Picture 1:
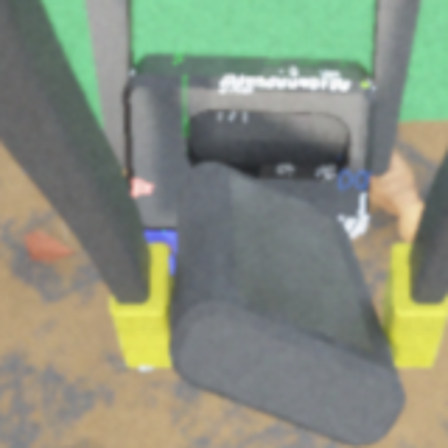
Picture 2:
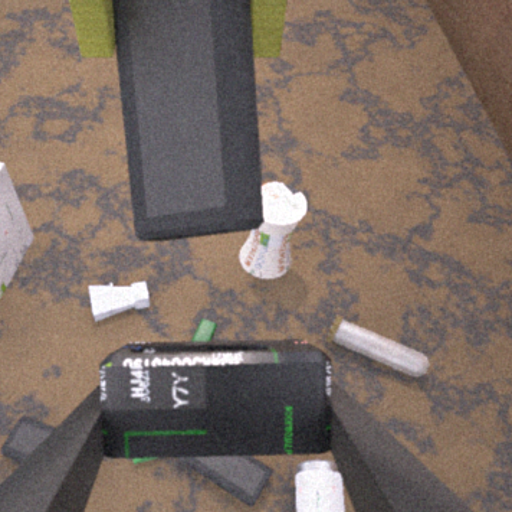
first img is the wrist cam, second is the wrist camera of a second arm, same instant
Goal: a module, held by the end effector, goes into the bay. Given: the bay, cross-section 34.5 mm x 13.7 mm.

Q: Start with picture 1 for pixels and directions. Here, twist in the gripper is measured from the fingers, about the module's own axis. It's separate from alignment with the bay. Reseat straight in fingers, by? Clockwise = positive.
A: -25.1°
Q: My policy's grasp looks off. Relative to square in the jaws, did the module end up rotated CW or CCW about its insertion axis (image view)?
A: CW
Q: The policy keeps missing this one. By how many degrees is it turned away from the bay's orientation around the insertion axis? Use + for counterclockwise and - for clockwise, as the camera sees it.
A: -23.3°
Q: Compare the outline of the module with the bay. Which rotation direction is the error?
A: Clockwise
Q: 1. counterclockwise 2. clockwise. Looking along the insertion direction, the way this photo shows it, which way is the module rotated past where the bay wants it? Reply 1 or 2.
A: 2
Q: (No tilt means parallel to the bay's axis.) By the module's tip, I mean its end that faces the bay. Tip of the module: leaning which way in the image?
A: Left
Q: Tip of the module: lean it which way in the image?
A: Right
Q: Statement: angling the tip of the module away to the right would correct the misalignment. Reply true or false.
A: true
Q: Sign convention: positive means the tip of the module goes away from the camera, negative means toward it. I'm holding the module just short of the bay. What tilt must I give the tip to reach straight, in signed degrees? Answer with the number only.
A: -1.8
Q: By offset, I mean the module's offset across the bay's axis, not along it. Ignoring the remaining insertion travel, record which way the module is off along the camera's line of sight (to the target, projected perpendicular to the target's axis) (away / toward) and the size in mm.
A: Away, 6 mm
